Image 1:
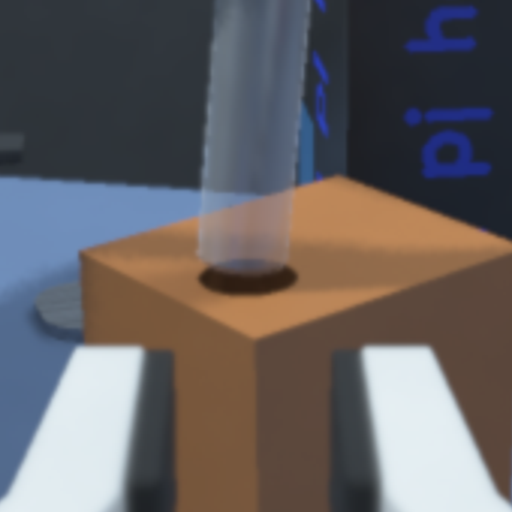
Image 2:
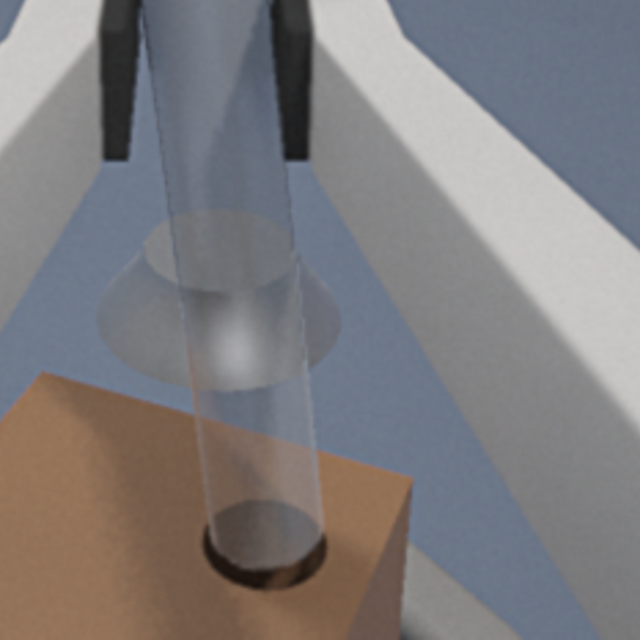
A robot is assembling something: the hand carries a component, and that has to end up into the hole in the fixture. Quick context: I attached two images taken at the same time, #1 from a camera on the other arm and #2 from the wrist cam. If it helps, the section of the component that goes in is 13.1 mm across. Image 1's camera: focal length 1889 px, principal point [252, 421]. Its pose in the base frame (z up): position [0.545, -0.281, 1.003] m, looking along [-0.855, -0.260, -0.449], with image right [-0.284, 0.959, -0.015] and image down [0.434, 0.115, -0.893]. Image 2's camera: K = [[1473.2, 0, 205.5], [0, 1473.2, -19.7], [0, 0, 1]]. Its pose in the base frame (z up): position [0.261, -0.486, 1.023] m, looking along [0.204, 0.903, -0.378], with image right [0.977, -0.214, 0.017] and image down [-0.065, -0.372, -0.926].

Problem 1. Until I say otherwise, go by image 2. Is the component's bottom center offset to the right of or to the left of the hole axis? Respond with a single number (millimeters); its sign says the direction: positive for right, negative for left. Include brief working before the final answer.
Bottom at [267, 533], hole at [264, 543]
Gap along the axis ≈ 2.2 mm
Pushed straight in, it lands at [267, 548]
Its miss has a component of 2.6 px right
Scale that way ≈ 8.58 px/mm
Offset = 2.6 / 8.58 = 0.3 mm
Answer: 0.3

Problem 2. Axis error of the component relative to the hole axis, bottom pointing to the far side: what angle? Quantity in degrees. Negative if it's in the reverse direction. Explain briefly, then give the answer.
If it were straight, the component would be seen about 47° from end-on
It's seen about 49° from end-on
Its rear end leans 49 - 47 = 2° to the far side, so its bottom points to the near side
Answer: -2
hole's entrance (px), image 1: [247, 277]
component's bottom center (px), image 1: [242, 263]
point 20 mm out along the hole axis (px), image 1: [245, 146]
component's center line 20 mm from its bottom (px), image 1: [252, 128]
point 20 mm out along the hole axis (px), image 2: [270, 403]
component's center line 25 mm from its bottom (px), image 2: [246, 350]
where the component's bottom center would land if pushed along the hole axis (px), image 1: [242, 277]

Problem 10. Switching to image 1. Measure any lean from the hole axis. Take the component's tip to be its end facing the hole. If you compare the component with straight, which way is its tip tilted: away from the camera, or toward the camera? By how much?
Toward the camera, 5 degrees

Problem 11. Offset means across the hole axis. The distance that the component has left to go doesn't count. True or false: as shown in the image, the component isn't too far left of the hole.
False

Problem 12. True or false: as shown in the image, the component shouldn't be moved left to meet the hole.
True
